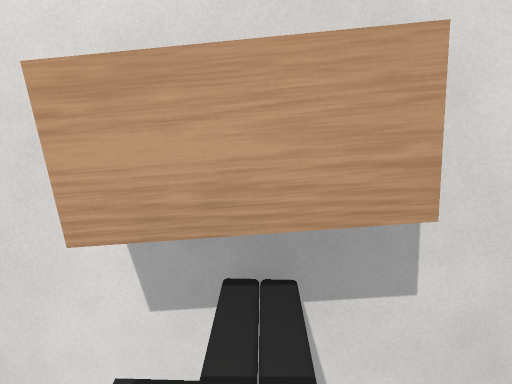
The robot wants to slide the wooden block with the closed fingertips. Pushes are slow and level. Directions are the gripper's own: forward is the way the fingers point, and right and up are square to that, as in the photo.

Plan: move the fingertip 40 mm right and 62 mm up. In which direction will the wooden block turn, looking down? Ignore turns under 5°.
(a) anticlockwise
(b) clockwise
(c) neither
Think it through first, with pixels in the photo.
The push goes from (259, 313) to (440, 75).
In the photo, it goes mostly up.
The center of mass is at (242, 139).
The push's line passes right of the center of mass.
Pushing up, right of the center of mass, turns it counterclockwise.
Answer: a

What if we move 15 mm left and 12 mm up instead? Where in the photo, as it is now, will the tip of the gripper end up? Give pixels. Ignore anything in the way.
(204, 274)
